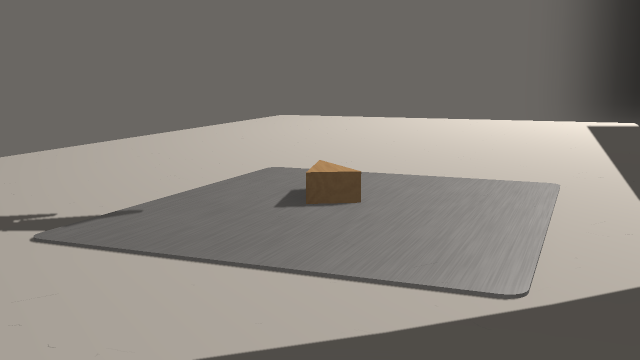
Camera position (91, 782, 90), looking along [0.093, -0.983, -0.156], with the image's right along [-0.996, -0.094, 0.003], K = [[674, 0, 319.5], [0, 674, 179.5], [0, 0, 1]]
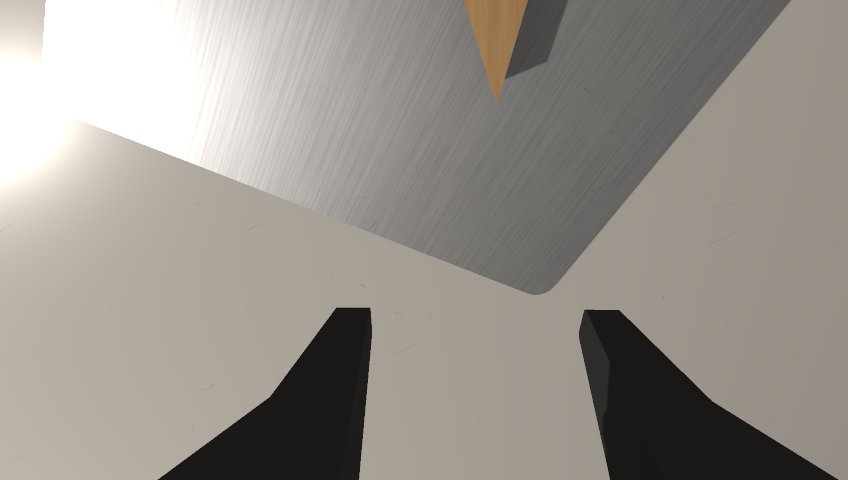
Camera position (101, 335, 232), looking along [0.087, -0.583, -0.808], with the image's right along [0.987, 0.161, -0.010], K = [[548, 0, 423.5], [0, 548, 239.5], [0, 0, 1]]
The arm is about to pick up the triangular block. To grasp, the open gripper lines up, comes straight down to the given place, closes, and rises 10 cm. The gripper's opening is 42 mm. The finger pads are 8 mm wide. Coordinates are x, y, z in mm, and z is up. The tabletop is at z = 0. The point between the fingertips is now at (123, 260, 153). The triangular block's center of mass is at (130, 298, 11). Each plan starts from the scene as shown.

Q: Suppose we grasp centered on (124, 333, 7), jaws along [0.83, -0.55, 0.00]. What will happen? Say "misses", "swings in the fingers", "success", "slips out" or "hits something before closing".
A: hits something before closing

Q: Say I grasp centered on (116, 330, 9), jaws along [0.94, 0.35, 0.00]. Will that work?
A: No.

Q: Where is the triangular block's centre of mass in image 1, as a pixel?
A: (328, 182)

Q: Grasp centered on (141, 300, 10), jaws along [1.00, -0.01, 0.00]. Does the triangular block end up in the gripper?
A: No

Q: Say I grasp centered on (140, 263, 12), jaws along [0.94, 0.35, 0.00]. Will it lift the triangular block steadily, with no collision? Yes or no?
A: Yes

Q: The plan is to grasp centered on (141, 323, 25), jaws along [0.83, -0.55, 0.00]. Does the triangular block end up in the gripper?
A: No
